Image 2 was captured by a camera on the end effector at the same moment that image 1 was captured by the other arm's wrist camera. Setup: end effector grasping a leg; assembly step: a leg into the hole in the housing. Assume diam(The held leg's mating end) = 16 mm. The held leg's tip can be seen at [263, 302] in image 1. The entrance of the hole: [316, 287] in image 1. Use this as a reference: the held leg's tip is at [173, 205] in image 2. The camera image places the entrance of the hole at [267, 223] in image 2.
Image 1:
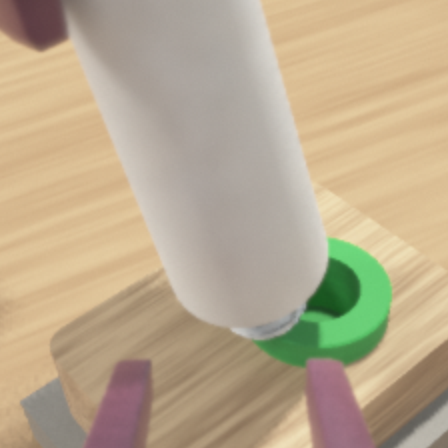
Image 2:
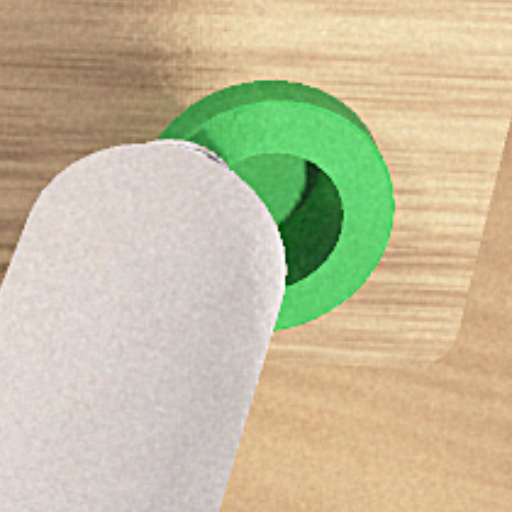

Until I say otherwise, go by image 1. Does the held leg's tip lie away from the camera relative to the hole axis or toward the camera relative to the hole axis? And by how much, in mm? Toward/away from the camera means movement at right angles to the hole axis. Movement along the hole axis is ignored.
toward, 5.6 mm

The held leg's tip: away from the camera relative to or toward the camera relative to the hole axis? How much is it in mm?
toward, 5.6 mm

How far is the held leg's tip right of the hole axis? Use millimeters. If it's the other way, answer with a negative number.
-9.5

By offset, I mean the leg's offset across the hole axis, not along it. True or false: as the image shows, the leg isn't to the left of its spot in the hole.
False

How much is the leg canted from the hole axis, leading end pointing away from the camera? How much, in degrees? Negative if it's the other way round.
10.4

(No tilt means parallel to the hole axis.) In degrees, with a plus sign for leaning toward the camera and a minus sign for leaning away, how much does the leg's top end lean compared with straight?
+10.4°

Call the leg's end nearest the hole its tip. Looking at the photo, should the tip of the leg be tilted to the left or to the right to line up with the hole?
To the left.
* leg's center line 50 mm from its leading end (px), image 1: [194, 103]
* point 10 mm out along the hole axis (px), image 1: [318, 248]
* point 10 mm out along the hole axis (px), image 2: [281, 266]
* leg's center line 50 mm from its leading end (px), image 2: [81, 471]
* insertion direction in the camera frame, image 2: [0.00, -0.57, 0.82]
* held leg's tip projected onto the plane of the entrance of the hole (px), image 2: [171, 198]
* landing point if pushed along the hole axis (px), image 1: [263, 309]

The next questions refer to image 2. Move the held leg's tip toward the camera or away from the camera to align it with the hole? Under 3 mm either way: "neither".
away

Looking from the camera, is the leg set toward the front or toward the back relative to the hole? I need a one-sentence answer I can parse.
It is set toward the front.
